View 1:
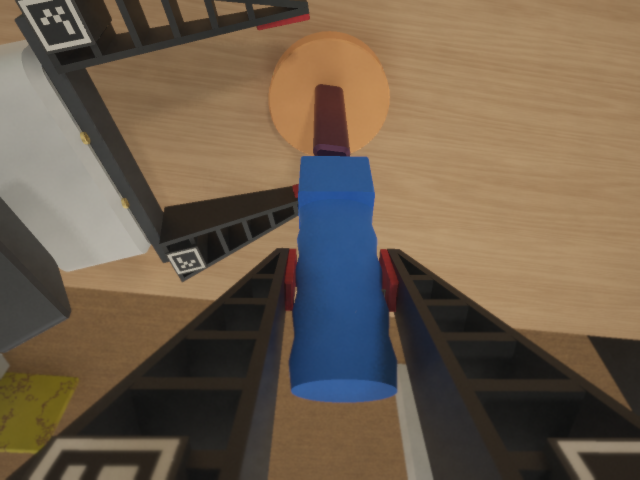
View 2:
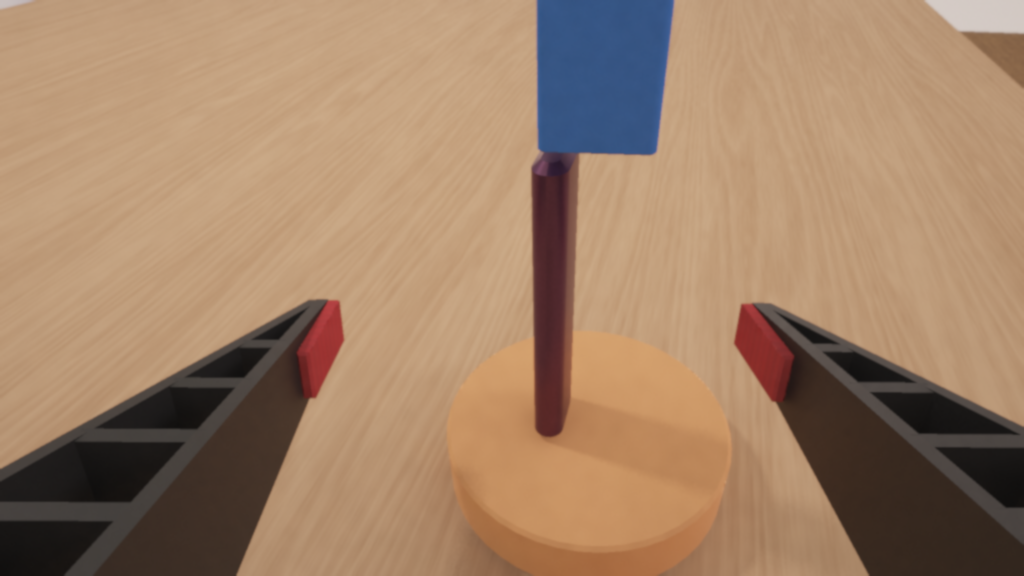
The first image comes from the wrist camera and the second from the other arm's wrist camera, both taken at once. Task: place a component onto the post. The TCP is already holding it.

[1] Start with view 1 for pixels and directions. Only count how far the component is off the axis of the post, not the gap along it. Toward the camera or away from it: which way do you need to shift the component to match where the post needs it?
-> Toward
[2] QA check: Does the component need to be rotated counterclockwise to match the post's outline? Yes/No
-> No
